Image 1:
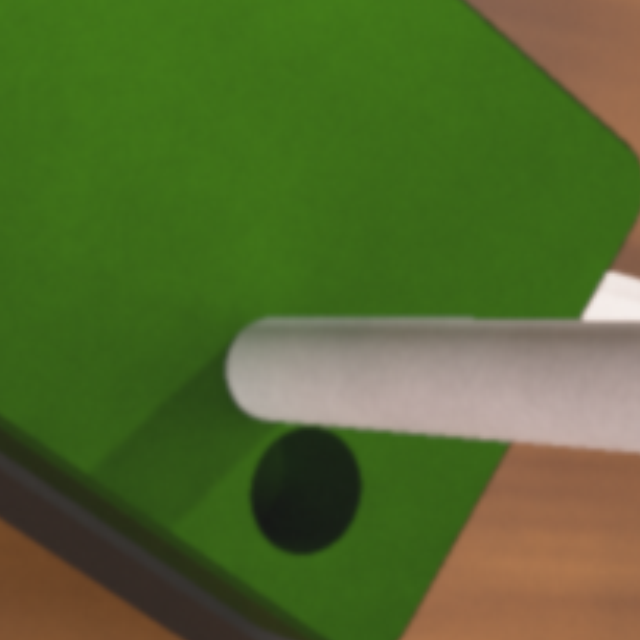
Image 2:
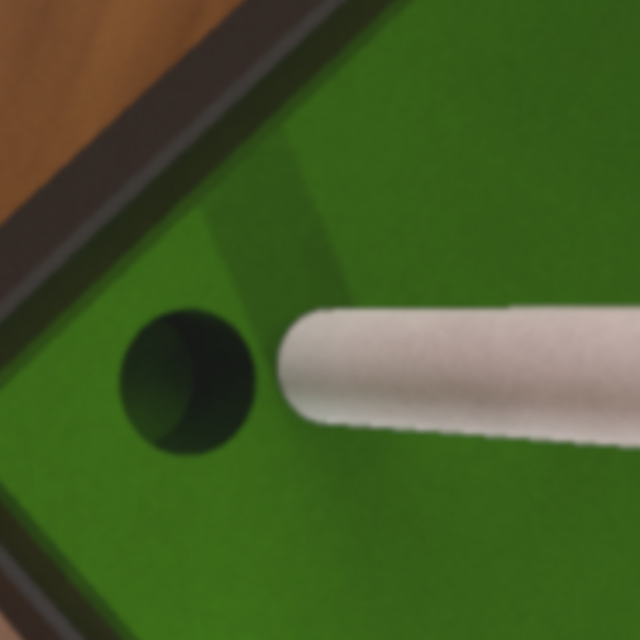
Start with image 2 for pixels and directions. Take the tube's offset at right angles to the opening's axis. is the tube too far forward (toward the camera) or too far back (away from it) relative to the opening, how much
too far back, 12 mm
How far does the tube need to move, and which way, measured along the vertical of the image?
2 mm toward the bottom
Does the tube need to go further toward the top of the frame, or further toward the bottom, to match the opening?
Further toward the bottom
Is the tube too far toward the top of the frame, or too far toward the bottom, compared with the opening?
Too far toward the top
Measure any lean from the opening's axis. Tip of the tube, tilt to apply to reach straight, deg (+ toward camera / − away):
-4°
